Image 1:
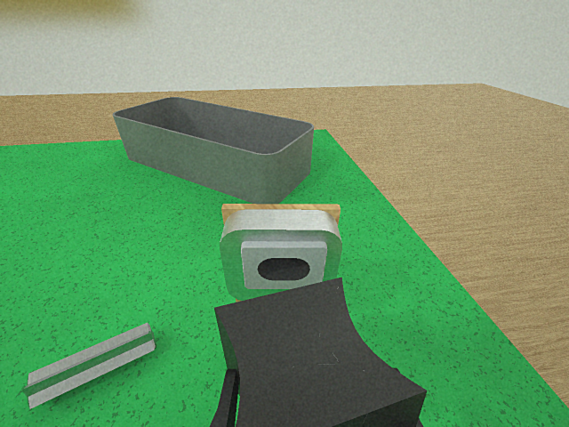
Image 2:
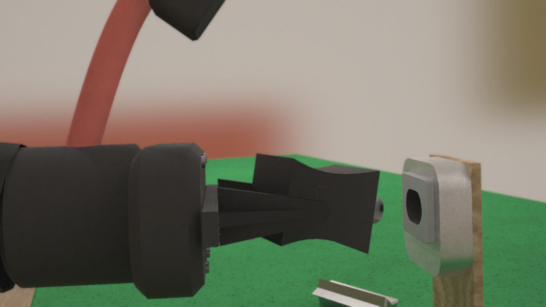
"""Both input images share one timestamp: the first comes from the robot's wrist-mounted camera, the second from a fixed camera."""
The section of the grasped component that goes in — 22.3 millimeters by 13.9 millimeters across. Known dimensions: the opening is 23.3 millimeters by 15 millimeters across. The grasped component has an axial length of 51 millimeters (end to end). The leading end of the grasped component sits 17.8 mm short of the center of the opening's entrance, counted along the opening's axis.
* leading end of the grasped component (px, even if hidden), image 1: (275, 305)
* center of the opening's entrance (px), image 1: (283, 269)
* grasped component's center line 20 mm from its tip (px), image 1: (291, 349)
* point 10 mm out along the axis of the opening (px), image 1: (284, 288)
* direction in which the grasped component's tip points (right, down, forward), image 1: [-0.28, -0.41, 0.87]
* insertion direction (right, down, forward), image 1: [-0.01, -0.60, 0.80]
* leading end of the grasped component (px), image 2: (372, 209)
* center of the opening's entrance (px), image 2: (413, 206)
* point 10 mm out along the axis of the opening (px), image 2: (391, 207)
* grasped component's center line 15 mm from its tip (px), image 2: (343, 205)
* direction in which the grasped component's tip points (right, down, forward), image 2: [0.92, 0.13, 0.36]
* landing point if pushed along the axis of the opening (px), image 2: (411, 206)
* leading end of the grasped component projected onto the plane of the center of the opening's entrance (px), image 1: (276, 270)
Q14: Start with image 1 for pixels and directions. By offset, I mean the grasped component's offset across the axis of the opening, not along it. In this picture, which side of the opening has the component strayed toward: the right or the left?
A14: It has strayed toward the left.
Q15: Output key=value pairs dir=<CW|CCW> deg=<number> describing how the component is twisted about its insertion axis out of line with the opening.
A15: dir=CCW deg=1.8
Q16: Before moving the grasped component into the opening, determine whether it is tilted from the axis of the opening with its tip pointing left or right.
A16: left
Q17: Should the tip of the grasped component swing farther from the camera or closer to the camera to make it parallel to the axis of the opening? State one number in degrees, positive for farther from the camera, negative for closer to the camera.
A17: -11.6
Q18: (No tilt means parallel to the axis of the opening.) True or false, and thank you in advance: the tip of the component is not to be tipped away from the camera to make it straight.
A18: True
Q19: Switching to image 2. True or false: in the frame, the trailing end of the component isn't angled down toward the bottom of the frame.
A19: True
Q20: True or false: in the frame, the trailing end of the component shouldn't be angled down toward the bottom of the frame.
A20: False
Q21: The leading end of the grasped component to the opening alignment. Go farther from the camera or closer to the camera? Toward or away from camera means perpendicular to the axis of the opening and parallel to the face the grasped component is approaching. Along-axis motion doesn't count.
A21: closer
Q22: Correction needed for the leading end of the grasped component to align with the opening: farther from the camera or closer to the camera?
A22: closer
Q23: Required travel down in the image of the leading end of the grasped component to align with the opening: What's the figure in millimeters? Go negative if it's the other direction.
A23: -0.2
